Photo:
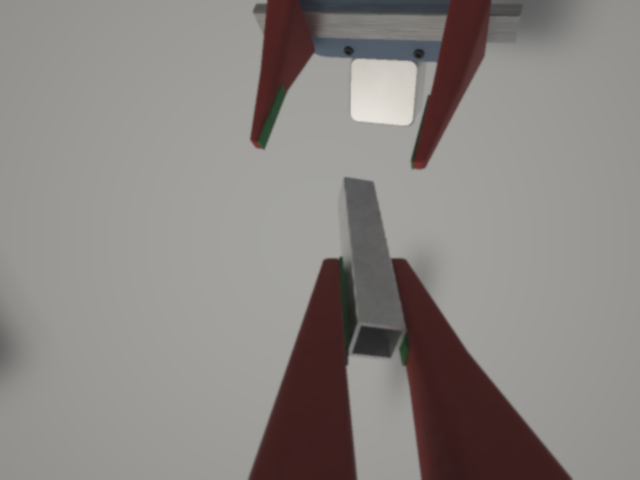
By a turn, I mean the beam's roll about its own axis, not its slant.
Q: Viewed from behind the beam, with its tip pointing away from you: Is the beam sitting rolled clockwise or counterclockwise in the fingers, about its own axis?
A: clockwise

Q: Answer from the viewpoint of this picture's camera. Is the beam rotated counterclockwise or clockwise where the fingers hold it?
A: clockwise

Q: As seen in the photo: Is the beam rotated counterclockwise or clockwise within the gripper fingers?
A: clockwise
